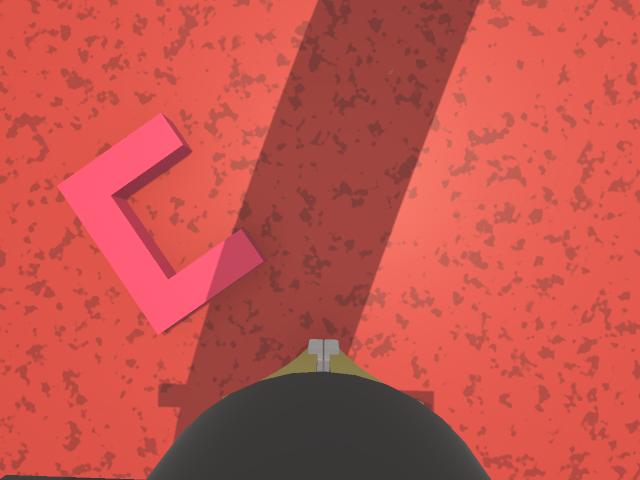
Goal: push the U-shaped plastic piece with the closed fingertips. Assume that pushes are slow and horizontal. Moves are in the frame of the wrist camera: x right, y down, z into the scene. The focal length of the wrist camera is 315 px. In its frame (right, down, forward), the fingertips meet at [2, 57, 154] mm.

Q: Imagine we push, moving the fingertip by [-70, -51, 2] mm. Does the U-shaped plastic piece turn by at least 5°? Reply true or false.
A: false

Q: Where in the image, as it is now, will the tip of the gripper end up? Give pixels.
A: [182, 251]
